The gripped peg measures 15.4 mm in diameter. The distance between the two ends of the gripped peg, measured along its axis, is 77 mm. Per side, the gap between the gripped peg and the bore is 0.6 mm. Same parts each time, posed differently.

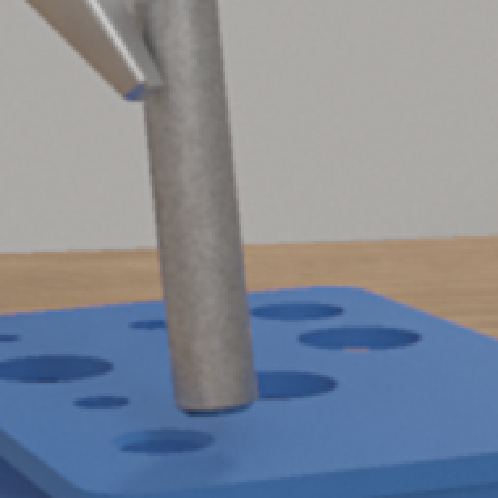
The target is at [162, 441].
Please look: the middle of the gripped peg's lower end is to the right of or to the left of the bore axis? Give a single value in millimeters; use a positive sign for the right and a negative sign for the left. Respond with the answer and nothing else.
10
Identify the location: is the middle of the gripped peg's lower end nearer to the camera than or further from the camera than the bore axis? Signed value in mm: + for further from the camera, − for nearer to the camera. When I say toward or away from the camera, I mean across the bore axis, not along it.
-6
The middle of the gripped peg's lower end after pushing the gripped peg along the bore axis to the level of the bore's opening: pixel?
[218, 447]

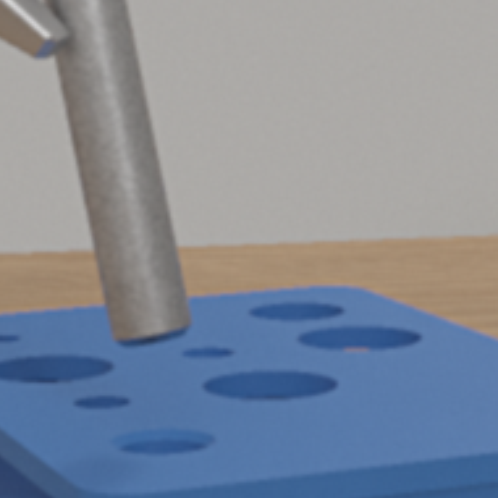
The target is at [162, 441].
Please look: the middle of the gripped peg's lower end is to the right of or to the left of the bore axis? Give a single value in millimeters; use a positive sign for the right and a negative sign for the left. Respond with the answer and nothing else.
-1
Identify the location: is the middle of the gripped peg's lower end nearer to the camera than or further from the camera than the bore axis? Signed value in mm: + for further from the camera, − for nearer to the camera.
7
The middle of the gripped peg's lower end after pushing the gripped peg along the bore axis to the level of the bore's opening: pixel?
[156, 432]

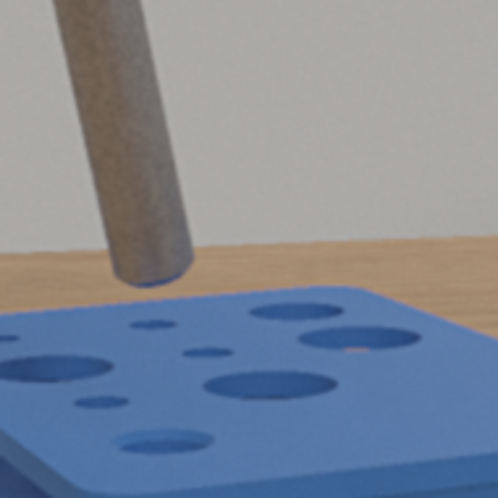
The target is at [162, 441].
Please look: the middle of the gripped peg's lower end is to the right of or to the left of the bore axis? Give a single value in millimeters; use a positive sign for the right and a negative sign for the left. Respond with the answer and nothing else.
0
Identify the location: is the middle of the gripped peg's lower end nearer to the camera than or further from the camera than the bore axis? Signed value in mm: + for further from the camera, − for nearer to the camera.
0
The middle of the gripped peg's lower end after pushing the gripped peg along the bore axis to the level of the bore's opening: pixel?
[160, 441]

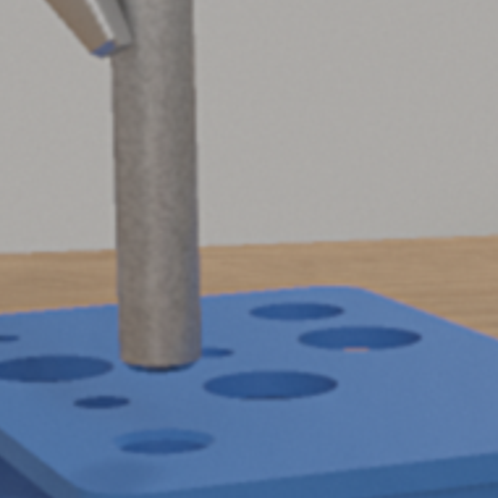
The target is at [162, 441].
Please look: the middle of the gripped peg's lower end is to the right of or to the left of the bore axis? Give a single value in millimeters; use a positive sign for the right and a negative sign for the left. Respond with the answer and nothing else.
0
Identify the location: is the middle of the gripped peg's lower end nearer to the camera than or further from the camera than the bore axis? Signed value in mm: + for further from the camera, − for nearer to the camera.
0
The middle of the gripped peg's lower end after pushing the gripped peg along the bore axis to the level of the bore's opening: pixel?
[162, 441]

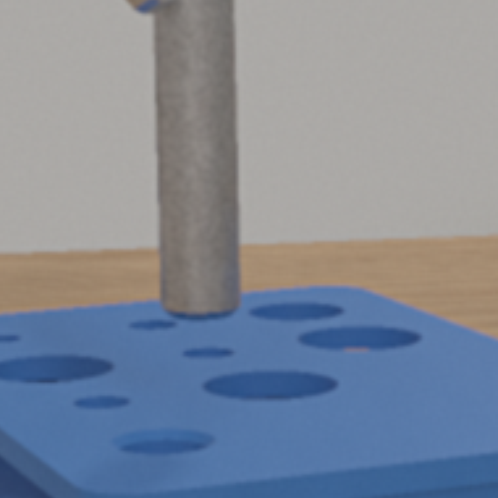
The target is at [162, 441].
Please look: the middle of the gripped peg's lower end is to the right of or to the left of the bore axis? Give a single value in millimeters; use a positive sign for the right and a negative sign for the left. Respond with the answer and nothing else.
8
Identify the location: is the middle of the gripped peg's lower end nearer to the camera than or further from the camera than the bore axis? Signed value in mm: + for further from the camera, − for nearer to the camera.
15
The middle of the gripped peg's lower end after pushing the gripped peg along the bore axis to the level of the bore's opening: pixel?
[203, 421]
